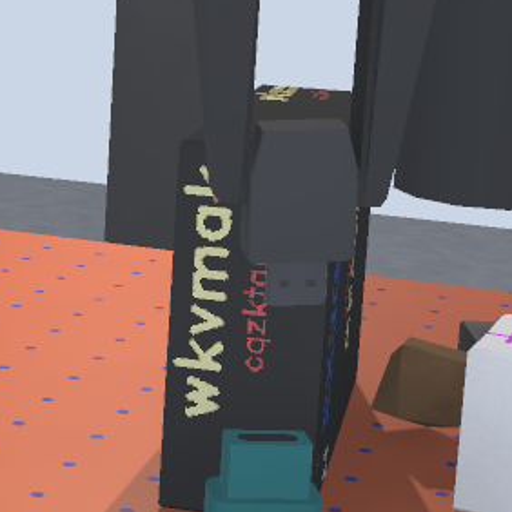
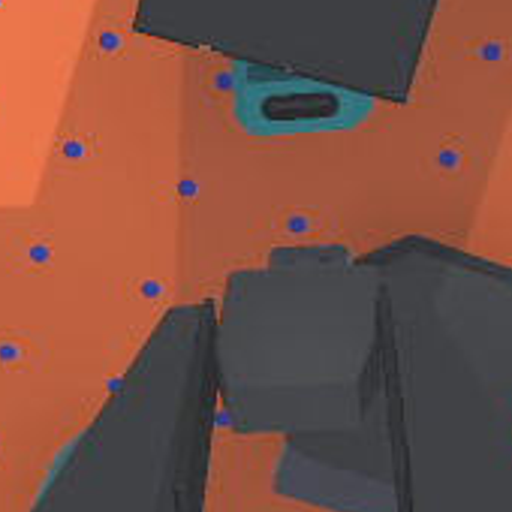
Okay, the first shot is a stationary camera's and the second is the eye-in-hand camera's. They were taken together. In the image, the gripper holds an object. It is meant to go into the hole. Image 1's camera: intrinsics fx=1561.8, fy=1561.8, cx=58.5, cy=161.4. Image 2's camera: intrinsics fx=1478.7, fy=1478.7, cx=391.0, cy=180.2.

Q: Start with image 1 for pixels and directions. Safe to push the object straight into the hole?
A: No. Tilt the object's rear end 9° to the far side, pivoting on its tip. Shift the object 2.4 mm left and 8.5 mm to the far side. Then guide it straight in.
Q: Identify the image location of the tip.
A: [294, 302]
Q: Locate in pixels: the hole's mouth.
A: [267, 437]
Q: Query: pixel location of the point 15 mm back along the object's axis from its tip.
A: [299, 198]
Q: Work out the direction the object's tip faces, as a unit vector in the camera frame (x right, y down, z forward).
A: [0.01, 0.95, 0.31]
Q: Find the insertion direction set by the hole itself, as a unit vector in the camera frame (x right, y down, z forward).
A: [-0.05, 0.98, 0.17]
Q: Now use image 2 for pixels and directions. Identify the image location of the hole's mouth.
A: [300, 106]
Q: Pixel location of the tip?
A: [309, 255]
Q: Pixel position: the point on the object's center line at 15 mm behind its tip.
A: [300, 340]
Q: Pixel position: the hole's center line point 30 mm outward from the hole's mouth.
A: [298, 199]
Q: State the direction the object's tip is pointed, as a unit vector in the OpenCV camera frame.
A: [0.00, -0.47, 0.88]
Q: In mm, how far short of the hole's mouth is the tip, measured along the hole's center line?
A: 22.4 mm
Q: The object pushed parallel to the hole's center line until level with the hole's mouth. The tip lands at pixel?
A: [309, 179]
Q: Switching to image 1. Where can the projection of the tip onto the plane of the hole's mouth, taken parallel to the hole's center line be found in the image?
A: [283, 459]
